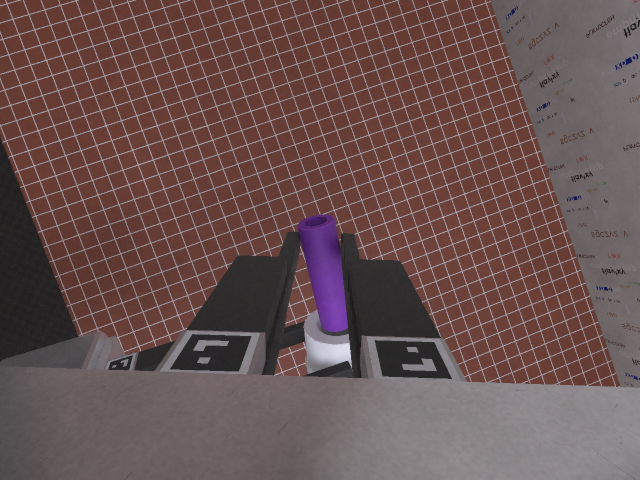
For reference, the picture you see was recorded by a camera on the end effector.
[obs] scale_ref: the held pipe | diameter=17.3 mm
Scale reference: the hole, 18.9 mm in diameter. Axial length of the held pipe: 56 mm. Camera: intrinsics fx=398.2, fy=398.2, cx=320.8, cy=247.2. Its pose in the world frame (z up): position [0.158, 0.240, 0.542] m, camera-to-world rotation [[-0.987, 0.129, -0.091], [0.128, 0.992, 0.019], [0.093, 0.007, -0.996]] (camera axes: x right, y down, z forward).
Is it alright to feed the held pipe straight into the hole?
No. Swing the held pipe's tail end 7 deg to the right, pivoting on its leading end. Then push it straight in.
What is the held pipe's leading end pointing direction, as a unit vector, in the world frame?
[-0.12, 0.91, -0.39]
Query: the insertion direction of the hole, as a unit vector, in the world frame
[0.00, 0.91, -0.40]
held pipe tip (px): (337, 321)
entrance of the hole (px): (337, 322)
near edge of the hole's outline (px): (338, 334)
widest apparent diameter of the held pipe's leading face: 34 px
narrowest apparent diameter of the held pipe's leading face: 20 px
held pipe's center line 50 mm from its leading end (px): (318, 232)
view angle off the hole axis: 54 deg
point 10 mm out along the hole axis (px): (336, 306)
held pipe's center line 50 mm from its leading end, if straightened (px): (330, 231)
